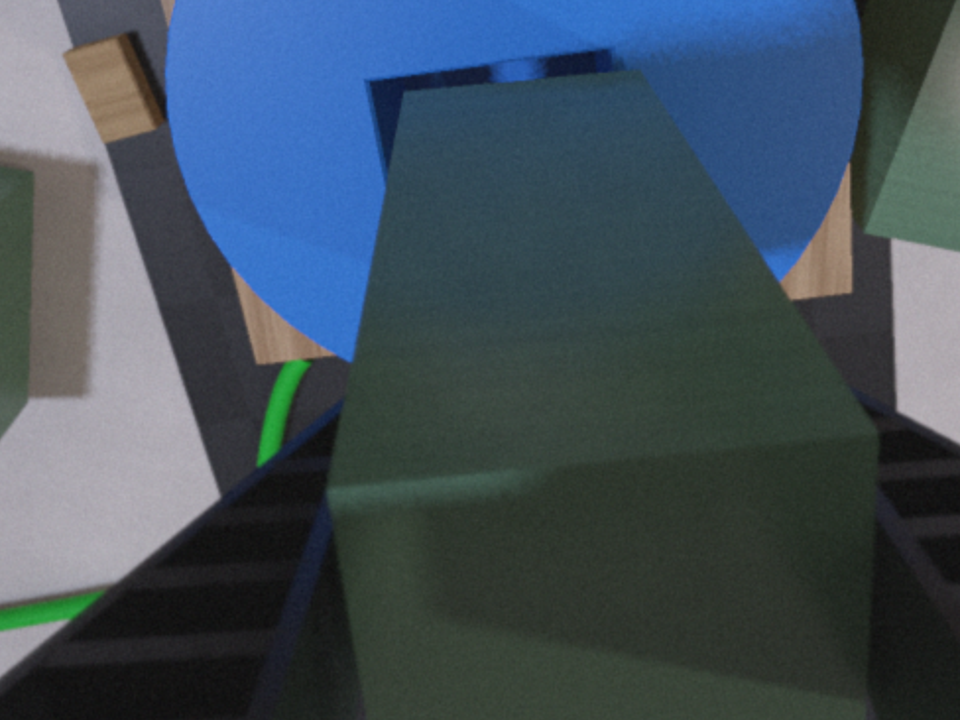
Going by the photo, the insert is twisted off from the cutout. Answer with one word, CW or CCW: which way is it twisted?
CW
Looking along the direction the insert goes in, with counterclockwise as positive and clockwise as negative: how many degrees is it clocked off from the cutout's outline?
-3°
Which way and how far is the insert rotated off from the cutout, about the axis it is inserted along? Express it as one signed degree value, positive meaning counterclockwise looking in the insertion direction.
-3°
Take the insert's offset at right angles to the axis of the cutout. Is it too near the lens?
No
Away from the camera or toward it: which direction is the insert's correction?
Toward the camera.
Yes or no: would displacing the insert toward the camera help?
Yes
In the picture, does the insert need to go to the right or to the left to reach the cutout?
It needs to go to the left.
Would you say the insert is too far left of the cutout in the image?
No
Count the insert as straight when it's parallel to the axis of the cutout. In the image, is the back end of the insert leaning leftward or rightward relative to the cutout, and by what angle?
Rightward, 2°
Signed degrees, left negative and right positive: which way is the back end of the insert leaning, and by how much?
+2°
